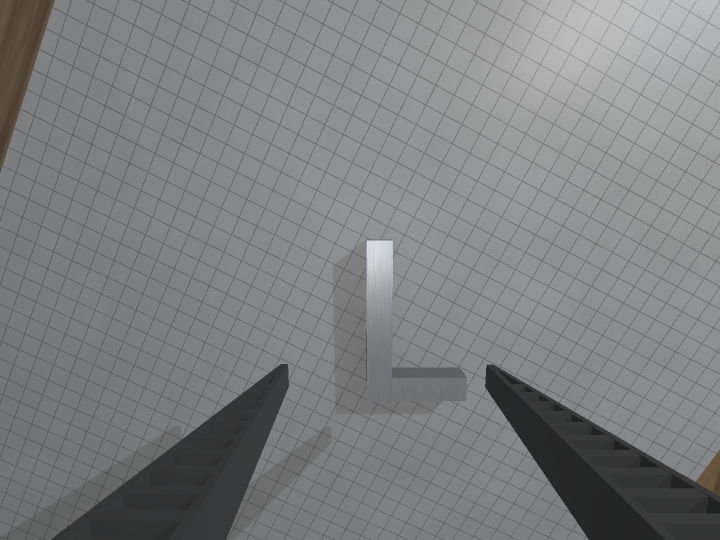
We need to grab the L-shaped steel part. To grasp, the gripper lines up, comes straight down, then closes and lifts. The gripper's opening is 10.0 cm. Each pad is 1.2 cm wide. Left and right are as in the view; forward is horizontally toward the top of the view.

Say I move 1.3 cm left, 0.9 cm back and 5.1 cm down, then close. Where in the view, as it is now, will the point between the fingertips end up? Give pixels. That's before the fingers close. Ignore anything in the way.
(362, 351)

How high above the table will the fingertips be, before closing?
0.8 cm

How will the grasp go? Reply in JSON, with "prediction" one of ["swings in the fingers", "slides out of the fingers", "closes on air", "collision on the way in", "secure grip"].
{"prediction": "secure grip"}

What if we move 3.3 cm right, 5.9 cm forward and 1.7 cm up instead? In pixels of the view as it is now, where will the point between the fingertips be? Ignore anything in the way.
(469, 265)
